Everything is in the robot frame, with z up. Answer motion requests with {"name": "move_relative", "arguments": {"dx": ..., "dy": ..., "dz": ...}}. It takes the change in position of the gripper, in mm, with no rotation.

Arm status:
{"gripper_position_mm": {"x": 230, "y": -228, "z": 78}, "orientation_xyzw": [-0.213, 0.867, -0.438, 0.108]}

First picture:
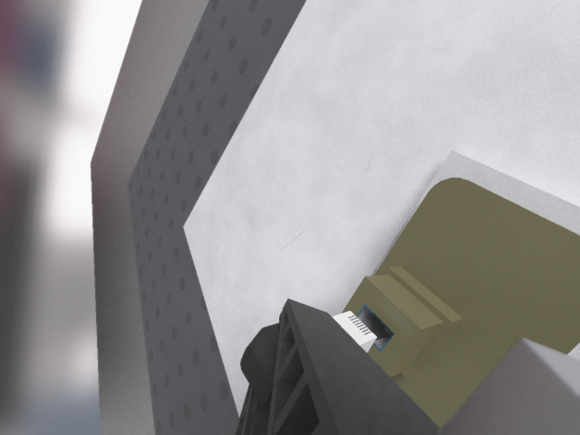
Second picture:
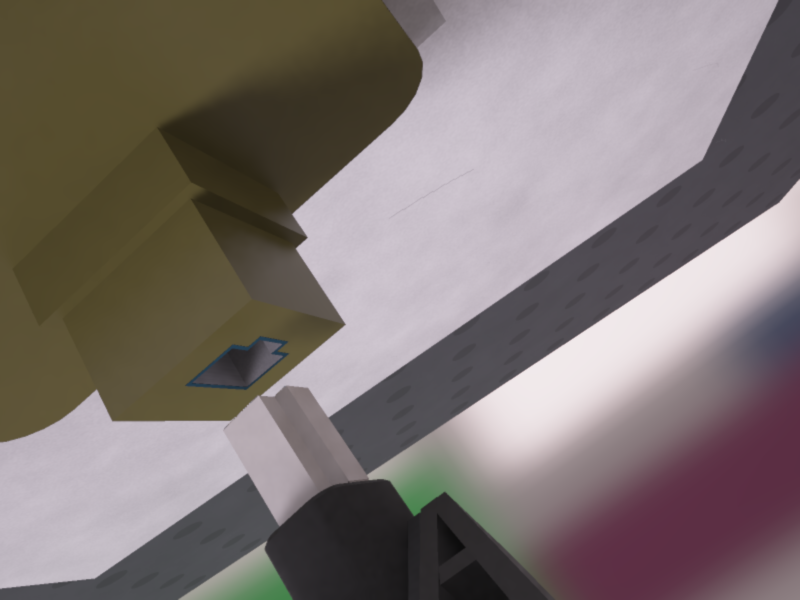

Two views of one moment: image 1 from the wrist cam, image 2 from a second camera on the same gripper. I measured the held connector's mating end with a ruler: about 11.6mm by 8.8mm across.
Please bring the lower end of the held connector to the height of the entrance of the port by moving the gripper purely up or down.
{"name": "move_relative", "arguments": {"dx": 0, "dy": 0, "dz": -7}}
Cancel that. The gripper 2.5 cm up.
{"name": "move_relative", "arguments": {"dx": 0, "dy": 0, "dz": 25}}
